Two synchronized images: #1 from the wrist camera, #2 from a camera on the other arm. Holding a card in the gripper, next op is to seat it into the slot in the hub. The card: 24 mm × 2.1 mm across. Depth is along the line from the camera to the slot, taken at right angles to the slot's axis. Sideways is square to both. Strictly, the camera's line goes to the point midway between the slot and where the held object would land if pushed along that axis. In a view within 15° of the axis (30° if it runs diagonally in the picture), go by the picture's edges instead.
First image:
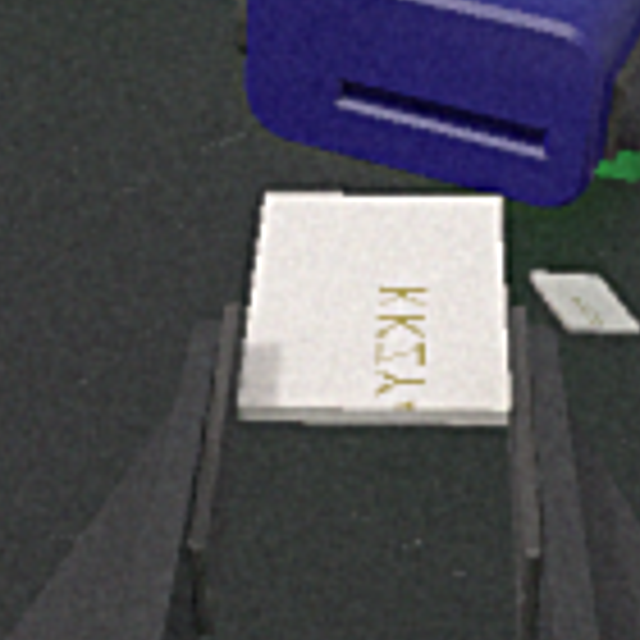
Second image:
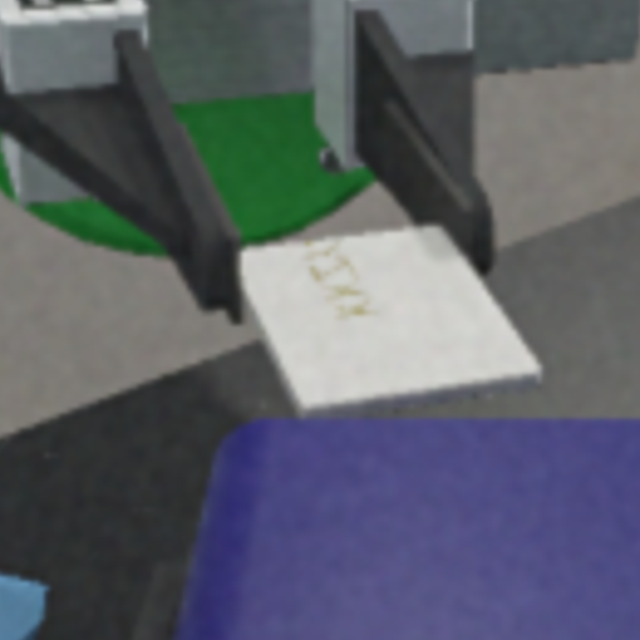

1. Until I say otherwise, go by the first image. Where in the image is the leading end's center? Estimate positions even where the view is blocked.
(382, 203)

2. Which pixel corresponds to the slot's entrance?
(440, 117)

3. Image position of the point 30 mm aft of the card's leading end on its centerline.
(374, 400)

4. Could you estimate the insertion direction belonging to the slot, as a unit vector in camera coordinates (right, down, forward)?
[0.36, -0.50, 0.78]

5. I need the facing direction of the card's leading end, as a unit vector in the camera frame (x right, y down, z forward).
[0.02, -0.57, 0.82]

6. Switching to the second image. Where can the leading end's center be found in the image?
(424, 397)

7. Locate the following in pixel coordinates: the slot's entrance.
(428, 550)

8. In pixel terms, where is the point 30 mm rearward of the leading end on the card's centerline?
(340, 254)

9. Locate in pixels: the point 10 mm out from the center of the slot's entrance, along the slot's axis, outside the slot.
(432, 480)

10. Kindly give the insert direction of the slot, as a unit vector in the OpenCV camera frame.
[0.00, 0.57, -0.82]

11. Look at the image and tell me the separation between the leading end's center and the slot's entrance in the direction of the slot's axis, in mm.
21.0 mm

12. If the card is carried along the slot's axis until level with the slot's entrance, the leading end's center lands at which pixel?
(415, 535)

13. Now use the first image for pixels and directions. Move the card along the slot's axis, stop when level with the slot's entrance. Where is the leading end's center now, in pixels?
(450, 107)

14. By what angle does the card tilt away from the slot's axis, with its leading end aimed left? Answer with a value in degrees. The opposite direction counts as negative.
+19

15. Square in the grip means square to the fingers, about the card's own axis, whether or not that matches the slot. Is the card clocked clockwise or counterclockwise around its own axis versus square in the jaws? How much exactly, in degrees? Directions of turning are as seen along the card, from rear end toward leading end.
0°

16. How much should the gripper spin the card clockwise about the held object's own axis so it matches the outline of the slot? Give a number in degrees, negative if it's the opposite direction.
+3

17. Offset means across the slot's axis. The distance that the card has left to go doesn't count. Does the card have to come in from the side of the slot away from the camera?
No

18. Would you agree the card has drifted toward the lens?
Yes

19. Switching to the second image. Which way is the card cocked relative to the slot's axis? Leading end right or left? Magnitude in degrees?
right, 20°

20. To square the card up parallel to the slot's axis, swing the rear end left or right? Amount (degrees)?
right, 20°
